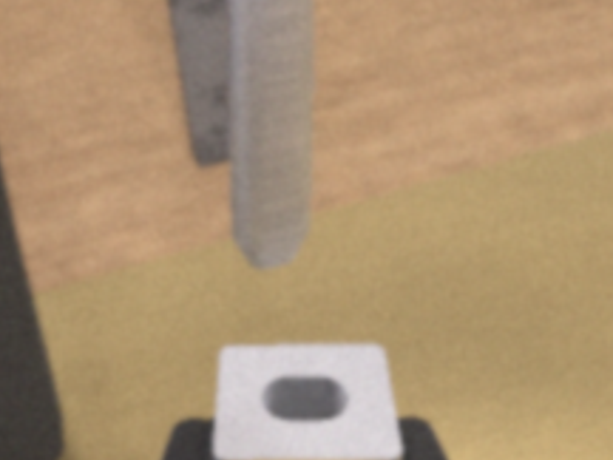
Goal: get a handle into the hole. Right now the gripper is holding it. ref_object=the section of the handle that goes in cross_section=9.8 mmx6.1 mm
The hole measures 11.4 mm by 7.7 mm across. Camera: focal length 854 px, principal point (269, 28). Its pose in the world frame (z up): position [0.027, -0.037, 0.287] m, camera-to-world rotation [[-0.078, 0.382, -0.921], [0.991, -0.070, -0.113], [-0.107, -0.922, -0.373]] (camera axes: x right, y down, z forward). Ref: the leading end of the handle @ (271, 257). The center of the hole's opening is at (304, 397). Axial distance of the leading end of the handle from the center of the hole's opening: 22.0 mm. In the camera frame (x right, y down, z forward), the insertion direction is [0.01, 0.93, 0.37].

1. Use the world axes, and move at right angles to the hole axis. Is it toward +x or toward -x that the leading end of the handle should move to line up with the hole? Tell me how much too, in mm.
0.3 mm -x
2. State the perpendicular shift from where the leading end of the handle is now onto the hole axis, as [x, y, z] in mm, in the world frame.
[-0.3, 4.2, -0.4]
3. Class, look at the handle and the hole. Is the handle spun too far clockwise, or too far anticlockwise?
anticlockwise
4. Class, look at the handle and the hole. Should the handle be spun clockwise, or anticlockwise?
clockwise
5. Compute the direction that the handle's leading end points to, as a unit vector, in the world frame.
[0.02, -0.10, -0.99]
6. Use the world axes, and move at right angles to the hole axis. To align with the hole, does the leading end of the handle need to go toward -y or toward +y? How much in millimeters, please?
4.2 mm +y
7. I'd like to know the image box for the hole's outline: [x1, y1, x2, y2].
[261, 375, 348, 421]
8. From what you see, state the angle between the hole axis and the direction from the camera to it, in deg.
45
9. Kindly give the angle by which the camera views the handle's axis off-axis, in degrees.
54
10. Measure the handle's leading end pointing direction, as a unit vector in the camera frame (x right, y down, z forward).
[0.01, 0.93, 0.37]
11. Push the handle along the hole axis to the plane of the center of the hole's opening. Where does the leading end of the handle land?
(272, 397)
